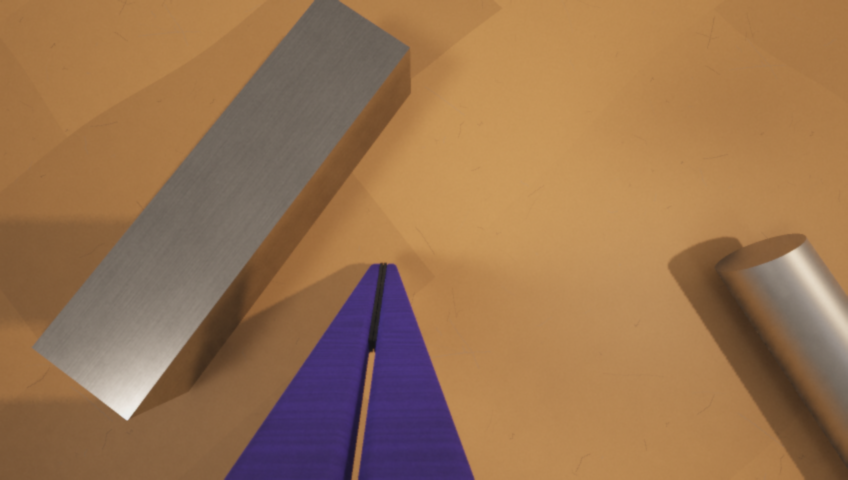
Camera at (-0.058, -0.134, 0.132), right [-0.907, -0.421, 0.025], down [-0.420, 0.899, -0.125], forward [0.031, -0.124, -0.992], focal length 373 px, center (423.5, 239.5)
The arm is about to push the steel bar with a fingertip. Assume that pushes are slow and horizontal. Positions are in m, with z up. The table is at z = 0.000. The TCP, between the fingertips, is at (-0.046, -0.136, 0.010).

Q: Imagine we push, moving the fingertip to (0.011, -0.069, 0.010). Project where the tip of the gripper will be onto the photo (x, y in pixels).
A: (123, 386)

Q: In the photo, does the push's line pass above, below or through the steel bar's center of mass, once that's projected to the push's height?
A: Below it

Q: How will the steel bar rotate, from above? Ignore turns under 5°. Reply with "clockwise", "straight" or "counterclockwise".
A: clockwise

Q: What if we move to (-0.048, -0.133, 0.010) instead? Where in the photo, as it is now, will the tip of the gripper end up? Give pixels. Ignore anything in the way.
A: (385, 277)
